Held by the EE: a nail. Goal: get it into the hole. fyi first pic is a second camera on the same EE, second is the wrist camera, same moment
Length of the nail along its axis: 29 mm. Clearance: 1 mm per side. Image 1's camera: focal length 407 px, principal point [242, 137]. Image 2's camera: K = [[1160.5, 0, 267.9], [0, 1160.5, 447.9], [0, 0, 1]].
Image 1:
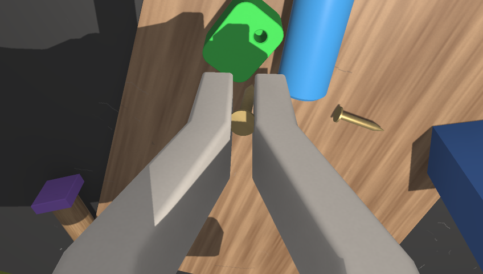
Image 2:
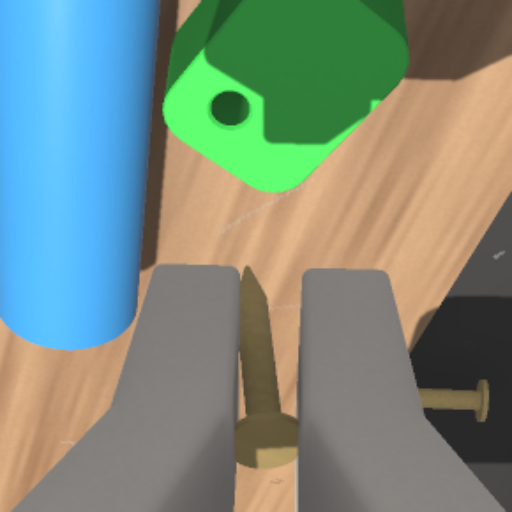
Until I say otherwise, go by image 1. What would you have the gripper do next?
Swing the nail's rear end 6° right and 3° farther from the camera, pivoting on its tip. Move the nail 4.0 mm right and 2.9 mm closer to the camera. Then slide it straight in.

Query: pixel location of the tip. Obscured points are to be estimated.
[252, 85]

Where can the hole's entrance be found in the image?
[260, 36]

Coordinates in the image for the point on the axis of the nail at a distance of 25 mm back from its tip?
[243, 117]

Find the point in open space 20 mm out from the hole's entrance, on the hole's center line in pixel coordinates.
[261, 54]

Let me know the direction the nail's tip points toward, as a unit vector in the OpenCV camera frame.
[0.12, -0.52, 0.85]

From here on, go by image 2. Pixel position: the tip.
[247, 267]

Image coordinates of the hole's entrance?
[230, 110]

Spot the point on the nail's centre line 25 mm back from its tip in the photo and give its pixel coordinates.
[264, 419]

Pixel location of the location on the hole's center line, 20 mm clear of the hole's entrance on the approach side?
[224, 190]

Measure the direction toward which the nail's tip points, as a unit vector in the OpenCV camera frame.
[-0.09, -0.78, 0.62]

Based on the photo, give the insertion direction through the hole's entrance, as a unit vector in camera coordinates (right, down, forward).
[0.02, -0.75, 0.66]

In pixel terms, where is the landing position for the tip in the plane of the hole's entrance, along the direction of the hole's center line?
[255, 91]

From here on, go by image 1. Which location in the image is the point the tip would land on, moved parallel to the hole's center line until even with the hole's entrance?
[251, 43]

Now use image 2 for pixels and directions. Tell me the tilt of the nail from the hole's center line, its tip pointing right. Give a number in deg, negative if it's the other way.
-6

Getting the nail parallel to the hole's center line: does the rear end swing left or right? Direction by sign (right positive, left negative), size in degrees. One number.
-6
